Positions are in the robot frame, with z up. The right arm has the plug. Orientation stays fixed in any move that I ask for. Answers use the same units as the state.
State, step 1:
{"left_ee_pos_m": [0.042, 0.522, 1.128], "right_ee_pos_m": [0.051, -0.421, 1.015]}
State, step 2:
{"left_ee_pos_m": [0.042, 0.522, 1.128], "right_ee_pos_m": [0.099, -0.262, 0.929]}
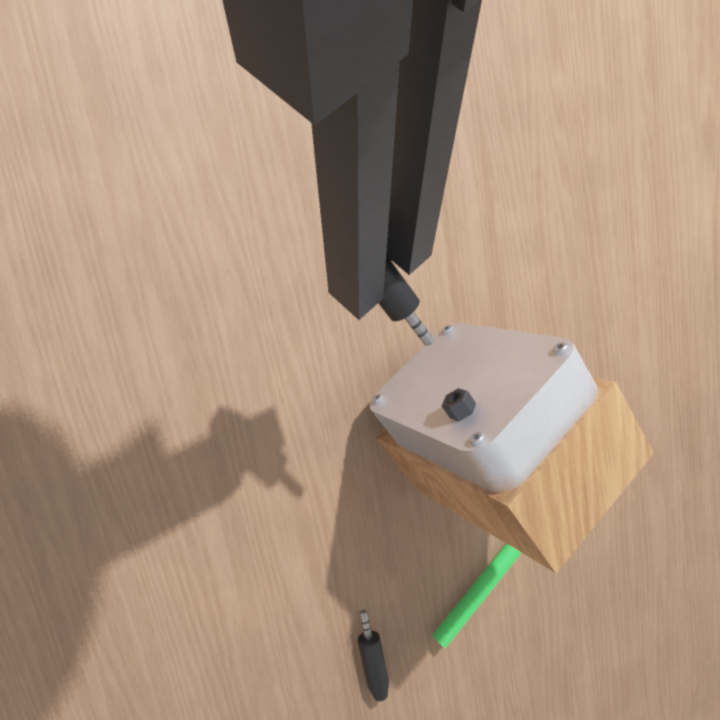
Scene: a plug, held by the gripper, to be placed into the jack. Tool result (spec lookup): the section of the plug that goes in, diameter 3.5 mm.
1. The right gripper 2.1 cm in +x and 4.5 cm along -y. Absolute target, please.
[0.120, -0.307, 0.929]
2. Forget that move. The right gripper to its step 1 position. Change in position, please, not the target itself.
[-0.048, -0.159, 0.086]
